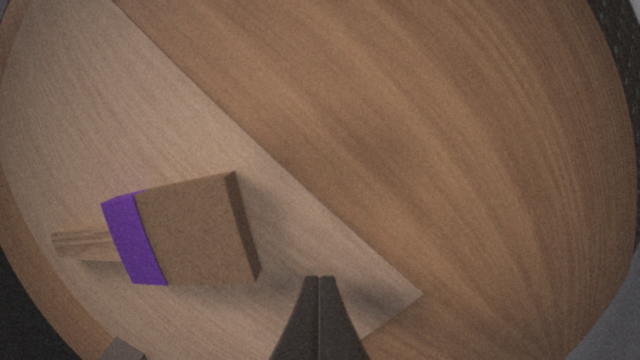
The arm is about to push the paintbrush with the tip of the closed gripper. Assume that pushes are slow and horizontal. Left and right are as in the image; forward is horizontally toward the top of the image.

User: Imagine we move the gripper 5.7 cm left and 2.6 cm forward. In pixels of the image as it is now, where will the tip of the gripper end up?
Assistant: [178, 222]

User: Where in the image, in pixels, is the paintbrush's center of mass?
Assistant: [129, 239]

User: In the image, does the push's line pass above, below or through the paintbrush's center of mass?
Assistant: Above it

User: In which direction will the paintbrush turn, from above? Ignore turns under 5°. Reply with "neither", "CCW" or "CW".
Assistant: CCW
